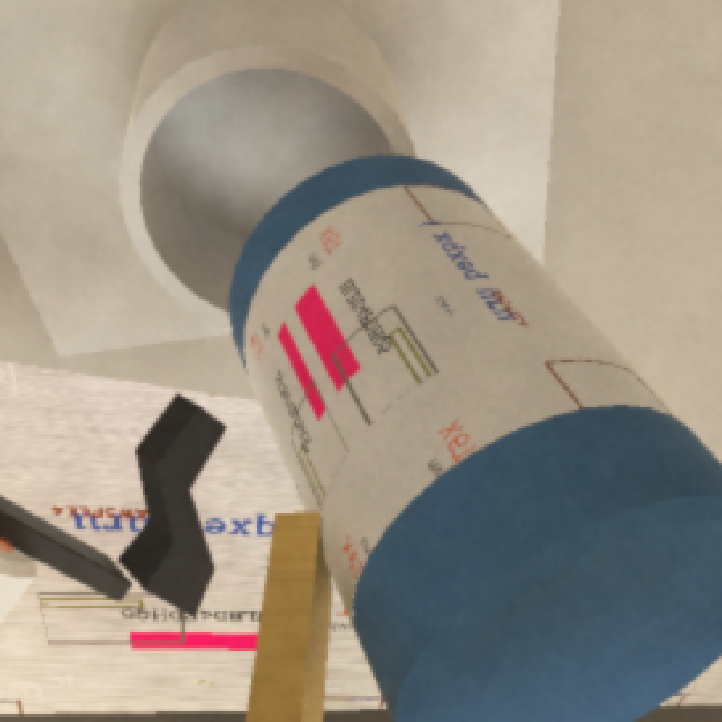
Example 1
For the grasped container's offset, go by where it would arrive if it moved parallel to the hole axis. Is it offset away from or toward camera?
Away
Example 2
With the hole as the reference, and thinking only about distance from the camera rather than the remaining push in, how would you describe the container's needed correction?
Closer to the camera
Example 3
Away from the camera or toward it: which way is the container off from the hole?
away
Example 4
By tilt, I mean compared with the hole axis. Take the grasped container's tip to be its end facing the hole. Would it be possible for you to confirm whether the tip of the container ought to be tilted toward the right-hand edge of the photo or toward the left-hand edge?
It ought to be tilted toward the right-hand edge.
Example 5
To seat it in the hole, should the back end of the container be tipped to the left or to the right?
left
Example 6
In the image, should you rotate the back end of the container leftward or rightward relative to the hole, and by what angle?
Leftward, 13.8°
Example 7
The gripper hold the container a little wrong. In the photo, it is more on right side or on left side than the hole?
Right side
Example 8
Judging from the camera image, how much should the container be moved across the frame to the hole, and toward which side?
17.6 mm toward the left
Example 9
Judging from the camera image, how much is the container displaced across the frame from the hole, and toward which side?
17.6 mm toward the right
